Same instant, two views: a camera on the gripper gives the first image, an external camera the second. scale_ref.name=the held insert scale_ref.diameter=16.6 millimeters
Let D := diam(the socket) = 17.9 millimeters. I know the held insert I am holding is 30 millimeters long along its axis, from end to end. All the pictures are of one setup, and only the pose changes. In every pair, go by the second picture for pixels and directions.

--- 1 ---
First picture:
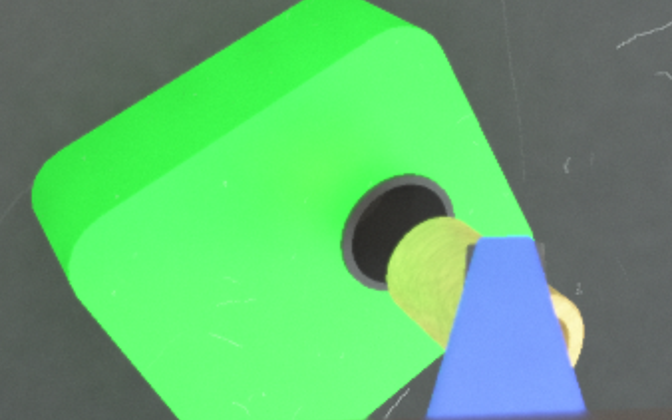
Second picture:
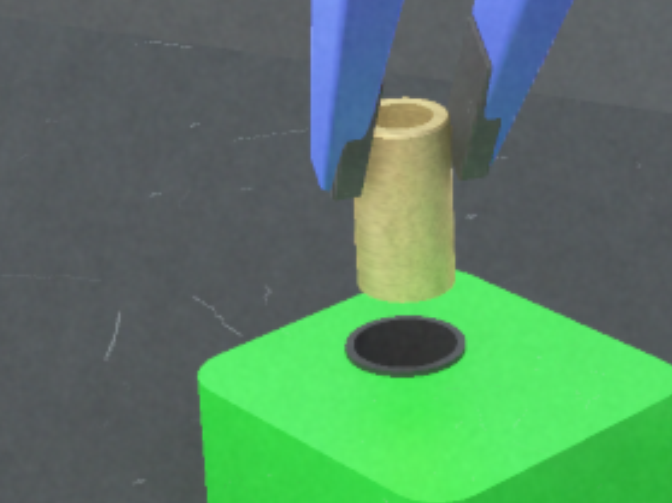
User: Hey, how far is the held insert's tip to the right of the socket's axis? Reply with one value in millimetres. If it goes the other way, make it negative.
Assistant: 0.6
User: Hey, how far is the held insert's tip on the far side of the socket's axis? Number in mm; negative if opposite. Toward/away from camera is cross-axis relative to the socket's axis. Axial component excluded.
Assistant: 0.1
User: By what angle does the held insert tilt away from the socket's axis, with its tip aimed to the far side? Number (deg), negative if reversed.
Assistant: 0
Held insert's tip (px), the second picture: (406, 280)
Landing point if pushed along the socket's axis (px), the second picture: (408, 342)
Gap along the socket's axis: 11.9 mm

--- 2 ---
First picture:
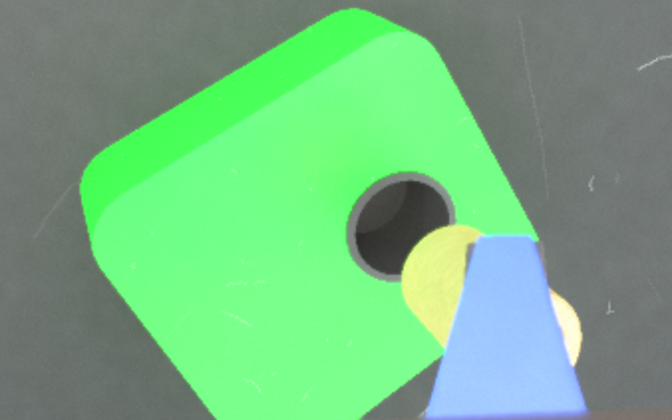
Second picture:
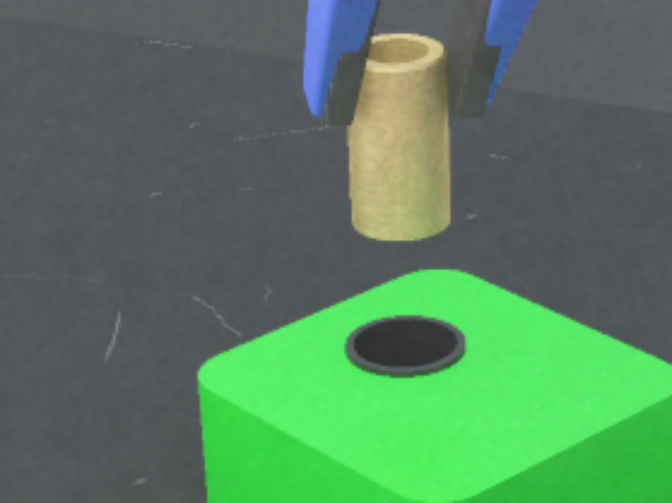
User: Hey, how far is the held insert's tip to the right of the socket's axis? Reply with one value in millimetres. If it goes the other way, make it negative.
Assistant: 0.1
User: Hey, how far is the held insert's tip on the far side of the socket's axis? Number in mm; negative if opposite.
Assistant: -0.1
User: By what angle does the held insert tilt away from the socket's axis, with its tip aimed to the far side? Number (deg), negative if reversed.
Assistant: 0
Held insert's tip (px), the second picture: (401, 219)
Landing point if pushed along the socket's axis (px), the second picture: (405, 342)
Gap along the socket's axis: 23.3 mm

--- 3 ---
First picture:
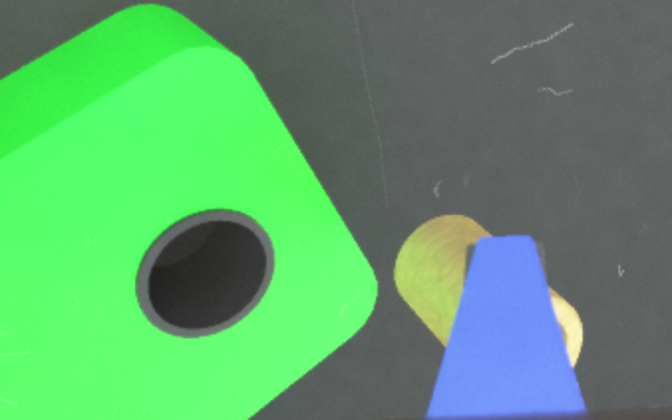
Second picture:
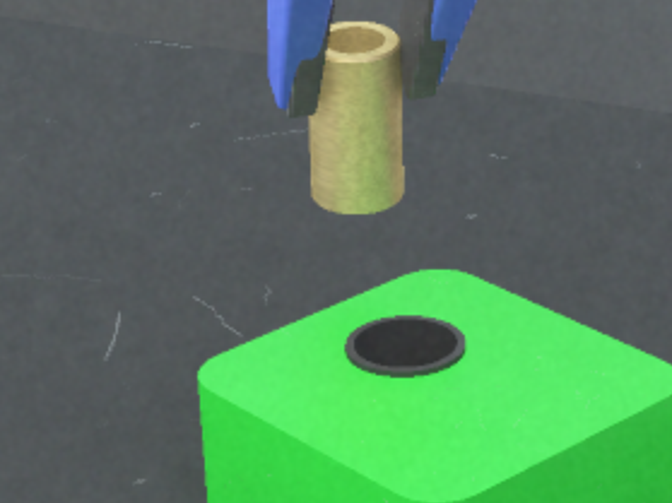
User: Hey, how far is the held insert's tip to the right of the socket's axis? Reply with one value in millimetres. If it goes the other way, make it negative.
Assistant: -7.4
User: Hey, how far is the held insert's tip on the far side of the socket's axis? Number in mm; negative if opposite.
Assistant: 31.8
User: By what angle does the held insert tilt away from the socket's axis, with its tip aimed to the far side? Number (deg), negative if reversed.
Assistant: 4
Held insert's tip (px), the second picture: (357, 192)
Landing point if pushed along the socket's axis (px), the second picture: (360, 263)
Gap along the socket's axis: 14.4 mm

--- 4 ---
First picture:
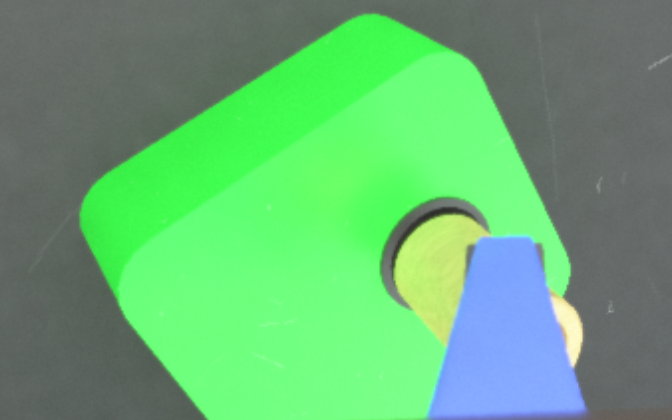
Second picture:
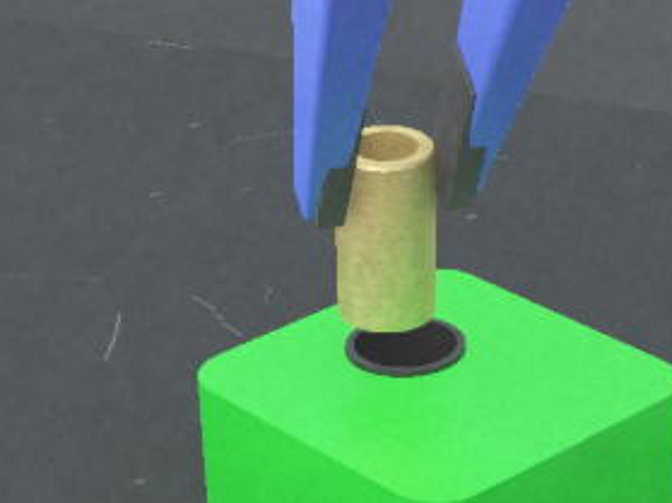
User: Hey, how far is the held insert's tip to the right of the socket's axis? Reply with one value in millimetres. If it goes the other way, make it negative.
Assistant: -2.9
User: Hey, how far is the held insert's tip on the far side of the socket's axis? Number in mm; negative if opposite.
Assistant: -5.0
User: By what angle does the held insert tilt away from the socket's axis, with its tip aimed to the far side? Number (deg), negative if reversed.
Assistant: 3
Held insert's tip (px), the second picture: (387, 308)
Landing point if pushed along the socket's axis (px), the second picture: (389, 357)
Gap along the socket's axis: 9.4 mm

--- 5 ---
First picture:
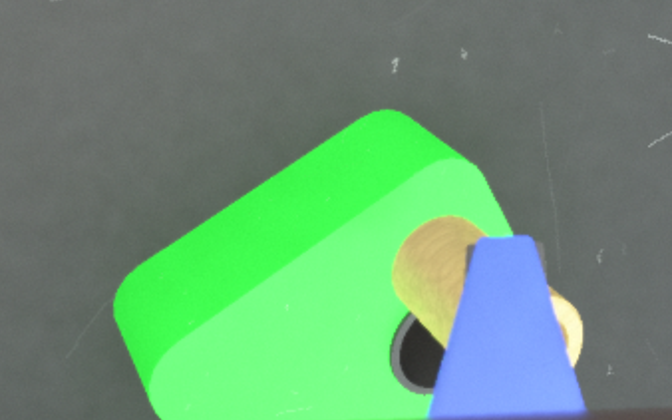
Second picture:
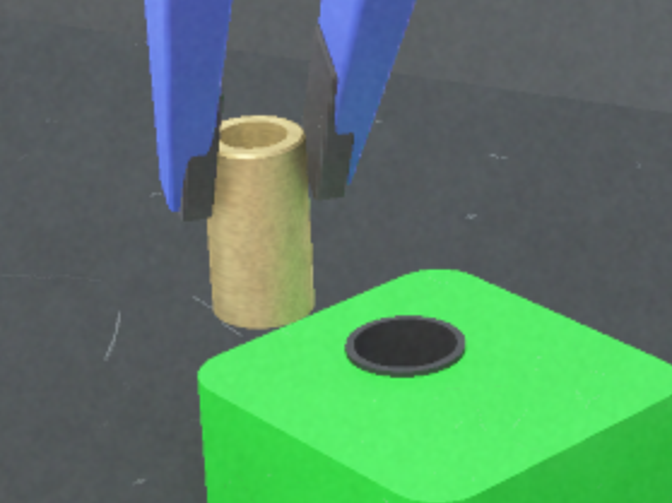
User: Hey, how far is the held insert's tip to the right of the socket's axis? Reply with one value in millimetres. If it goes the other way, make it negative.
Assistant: -23.4
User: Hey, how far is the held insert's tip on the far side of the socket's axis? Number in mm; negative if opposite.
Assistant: -14.4
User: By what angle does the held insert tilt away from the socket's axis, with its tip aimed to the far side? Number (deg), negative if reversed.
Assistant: 0
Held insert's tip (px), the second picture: (263, 305)
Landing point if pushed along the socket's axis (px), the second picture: (269, 389)
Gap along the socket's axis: 15.8 mm
